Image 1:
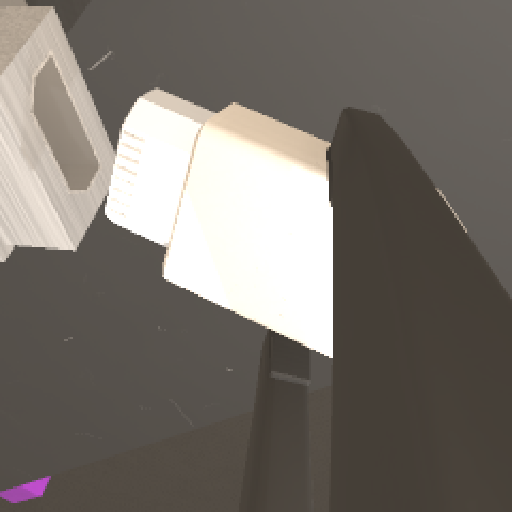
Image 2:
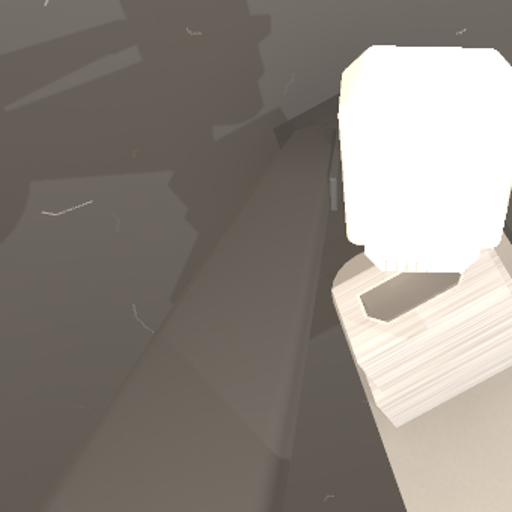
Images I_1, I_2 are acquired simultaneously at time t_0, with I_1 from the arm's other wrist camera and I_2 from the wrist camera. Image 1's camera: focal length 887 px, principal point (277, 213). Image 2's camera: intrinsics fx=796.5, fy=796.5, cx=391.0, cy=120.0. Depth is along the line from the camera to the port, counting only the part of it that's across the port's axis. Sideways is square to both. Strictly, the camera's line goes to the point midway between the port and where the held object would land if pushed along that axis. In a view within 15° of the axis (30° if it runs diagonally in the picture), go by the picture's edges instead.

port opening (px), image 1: (64, 132)
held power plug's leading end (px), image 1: (126, 159)
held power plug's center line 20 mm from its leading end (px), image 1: (243, 211)
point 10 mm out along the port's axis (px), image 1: (123, 134)
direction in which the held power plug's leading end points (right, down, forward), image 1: [-0.90, -0.40, 0.20]
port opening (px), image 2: (414, 286)
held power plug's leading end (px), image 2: (421, 252)
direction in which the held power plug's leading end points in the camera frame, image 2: [0.00, 0.64, 0.76]
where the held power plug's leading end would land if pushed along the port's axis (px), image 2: (436, 276)
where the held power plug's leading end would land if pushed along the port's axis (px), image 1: (74, 157)
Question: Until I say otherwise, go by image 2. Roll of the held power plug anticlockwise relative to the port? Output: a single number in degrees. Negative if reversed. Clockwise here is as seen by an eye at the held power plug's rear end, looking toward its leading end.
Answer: -22
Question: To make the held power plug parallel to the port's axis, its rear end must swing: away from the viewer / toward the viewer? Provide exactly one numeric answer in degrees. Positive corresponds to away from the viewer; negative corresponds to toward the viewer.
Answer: +13
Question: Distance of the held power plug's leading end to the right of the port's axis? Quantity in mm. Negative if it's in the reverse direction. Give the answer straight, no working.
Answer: +4.7
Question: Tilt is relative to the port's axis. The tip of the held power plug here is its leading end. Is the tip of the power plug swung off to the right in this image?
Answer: No.
